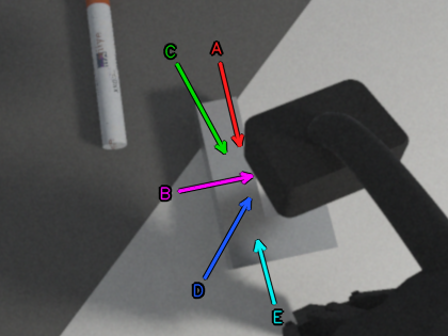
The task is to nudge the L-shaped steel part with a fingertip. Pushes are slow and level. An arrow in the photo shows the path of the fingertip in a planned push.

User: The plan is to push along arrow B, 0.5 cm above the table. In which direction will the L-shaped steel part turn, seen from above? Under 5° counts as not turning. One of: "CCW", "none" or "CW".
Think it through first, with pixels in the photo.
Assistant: The push goes from [179, 190] to [251, 176].
In the photo, it goes mostly right.
The center of mass is at [249, 197].
The push's line passes above the center of mass.
Pushing right, above the center of mass, turns it clockwise.
Answer: CW
